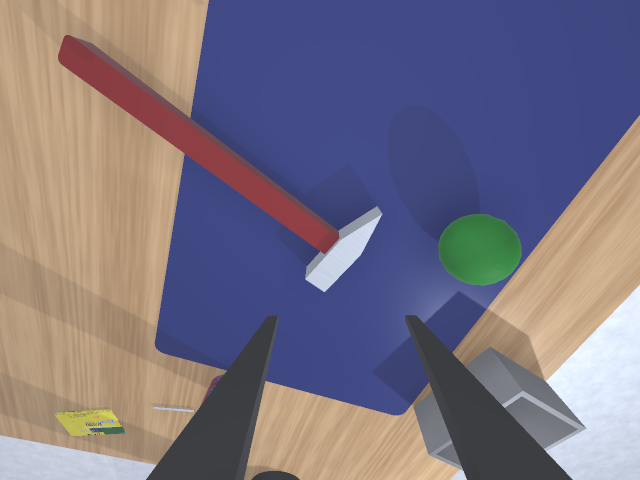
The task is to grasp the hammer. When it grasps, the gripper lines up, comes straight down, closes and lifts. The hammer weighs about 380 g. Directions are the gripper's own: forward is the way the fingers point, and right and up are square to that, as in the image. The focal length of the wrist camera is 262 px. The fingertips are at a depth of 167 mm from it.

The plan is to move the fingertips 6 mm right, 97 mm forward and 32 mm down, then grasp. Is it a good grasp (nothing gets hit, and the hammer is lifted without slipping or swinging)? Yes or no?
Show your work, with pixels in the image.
Open fingertips: (301, 278) and (380, 278)
Their height above the table: 6 mm
Way in: clear.
The fingers overlap it by 17 mm from their tips.
They only catch its edge, so the first finger pushes it aside.
Answer: No

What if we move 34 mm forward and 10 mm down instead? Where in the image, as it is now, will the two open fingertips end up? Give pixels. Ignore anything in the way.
(286, 298) and (391, 298)

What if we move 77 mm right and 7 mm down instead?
(398, 325) and (524, 325)

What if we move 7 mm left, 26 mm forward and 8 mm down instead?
(275, 301) and (384, 301)

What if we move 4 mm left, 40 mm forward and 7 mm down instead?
(282, 289) and (384, 289)

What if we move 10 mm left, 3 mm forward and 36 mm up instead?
(257, 266) and (393, 266)

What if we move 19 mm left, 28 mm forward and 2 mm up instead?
(259, 289) and (369, 288)

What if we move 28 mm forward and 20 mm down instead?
(286, 313) and (391, 313)

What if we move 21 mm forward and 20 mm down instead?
(285, 319) and (393, 319)
